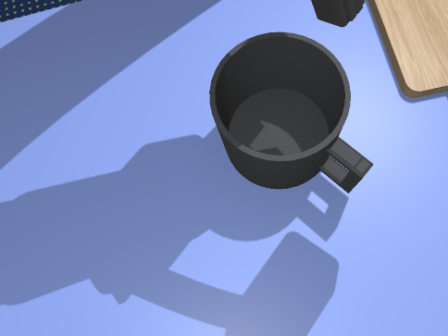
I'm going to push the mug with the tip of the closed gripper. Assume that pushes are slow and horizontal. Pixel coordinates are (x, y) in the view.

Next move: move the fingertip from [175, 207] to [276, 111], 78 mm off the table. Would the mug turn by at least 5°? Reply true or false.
false
